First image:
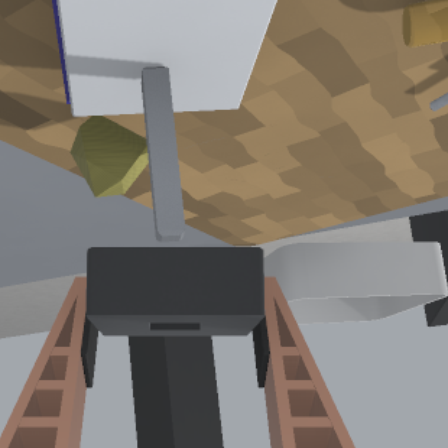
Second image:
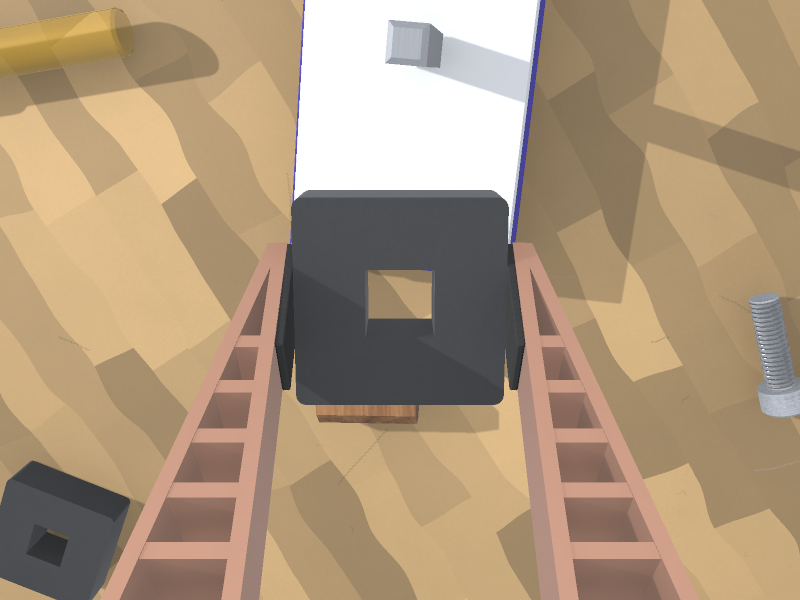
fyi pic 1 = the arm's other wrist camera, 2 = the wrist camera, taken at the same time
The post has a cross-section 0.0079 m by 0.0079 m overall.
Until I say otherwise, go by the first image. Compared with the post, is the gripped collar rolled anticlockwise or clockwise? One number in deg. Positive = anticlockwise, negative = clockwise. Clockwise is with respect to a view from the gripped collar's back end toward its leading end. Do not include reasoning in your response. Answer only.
+5
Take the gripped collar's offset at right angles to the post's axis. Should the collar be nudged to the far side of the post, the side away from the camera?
Yes
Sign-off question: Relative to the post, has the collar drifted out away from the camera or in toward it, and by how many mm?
In toward the camera, 41.9 mm
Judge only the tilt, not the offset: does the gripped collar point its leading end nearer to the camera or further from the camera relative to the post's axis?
Nearer
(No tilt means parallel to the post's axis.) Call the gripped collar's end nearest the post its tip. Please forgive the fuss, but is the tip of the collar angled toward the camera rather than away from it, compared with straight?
Yes
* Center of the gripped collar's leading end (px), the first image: [175, 266]
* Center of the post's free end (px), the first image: [170, 238]
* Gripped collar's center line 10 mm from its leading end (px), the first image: [175, 312]
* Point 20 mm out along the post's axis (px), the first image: [177, 306]
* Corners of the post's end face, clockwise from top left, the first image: [162, 236], [181, 235], [179, 241], [160, 242]
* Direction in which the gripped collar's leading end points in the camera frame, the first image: [0.00, -0.99, 0.14]
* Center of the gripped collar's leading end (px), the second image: [400, 287]
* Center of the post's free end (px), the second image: [406, 43]
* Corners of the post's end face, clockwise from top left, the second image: [393, 26], [422, 29], [420, 59], [391, 57]
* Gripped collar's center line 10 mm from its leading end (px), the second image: [400, 299]
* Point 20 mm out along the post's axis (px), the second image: [396, 39]
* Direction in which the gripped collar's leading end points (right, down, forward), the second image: [0.00, -0.22, 0.98]
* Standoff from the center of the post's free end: 19.7 mm
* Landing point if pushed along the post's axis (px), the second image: [409, 263]
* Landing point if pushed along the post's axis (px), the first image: [166, 181]
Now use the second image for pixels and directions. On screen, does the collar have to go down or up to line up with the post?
Up
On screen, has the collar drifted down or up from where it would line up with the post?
Down
